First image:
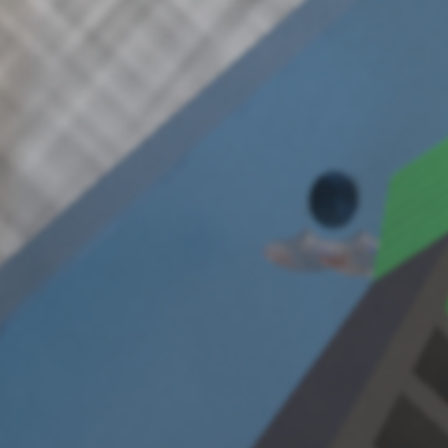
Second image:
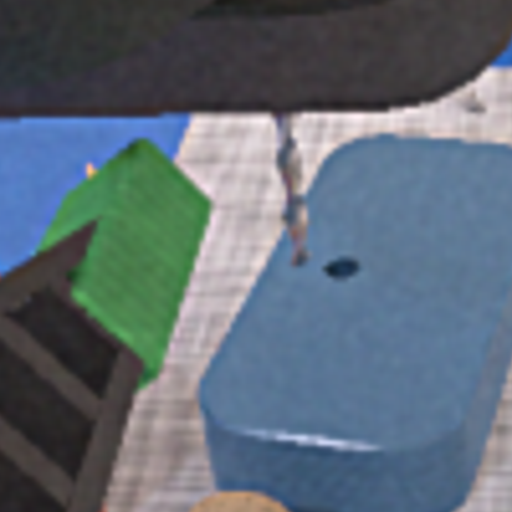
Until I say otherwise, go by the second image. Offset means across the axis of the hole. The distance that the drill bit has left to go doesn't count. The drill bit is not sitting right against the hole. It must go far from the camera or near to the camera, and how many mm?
Far from the camera, by 9.0 mm.
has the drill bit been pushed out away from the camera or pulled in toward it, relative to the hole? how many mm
pulled in toward the camera, 9.0 mm
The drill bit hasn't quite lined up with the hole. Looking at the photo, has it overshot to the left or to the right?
It has overshot to the left.
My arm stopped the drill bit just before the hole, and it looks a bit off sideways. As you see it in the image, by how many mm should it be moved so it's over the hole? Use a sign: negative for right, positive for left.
-6.9 mm
